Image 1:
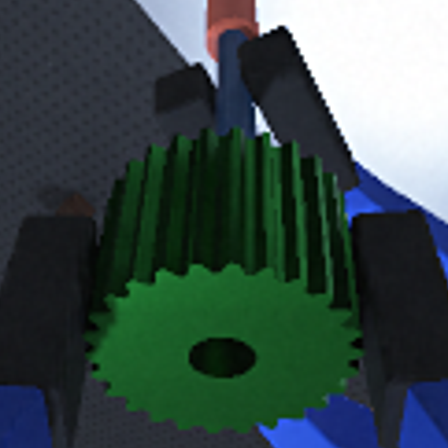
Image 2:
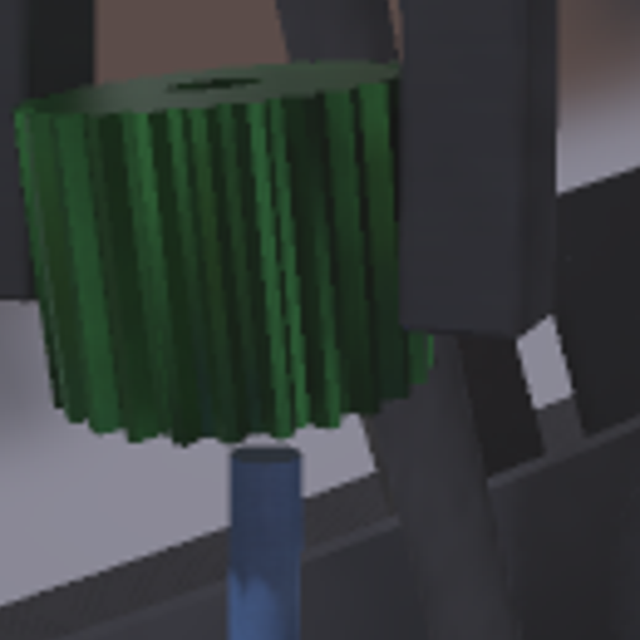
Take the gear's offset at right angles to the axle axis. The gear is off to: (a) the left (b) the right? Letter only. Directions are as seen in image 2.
a
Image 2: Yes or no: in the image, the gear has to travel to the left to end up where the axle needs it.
No
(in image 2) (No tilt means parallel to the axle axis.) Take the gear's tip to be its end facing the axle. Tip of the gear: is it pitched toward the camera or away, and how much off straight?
Away, 8°
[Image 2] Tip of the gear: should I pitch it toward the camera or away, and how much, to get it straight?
Toward, 8°
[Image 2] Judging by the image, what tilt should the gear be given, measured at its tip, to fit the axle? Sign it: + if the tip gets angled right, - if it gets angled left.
-5°
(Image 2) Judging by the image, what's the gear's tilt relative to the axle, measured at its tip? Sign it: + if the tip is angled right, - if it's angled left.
5°
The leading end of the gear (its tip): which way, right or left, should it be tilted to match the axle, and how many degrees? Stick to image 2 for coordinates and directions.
Left, 5°
